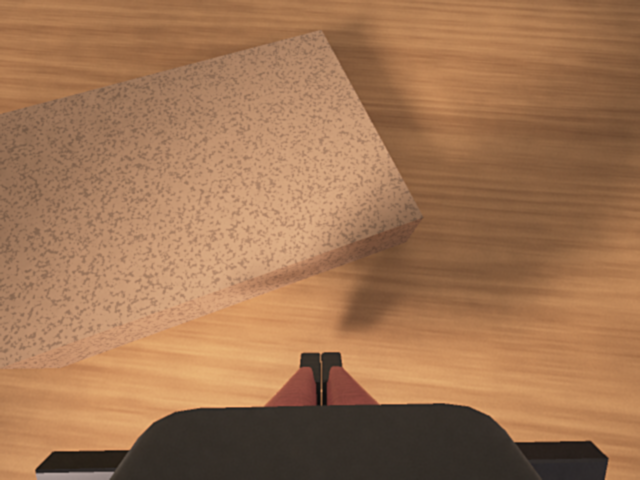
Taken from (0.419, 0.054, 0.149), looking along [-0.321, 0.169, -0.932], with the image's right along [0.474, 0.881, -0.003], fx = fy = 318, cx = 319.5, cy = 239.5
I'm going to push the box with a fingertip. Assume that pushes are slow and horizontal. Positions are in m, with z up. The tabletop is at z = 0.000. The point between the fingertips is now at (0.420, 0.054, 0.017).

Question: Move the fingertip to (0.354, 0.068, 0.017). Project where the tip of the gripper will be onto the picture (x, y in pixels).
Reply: (279, 214)

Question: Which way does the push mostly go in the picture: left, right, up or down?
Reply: up

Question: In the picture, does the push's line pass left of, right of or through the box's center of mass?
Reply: Right of it

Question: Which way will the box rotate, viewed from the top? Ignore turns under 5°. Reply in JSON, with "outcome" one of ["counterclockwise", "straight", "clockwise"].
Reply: {"outcome": "counterclockwise"}

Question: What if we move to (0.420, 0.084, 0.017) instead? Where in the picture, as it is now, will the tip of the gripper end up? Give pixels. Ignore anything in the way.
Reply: (387, 328)
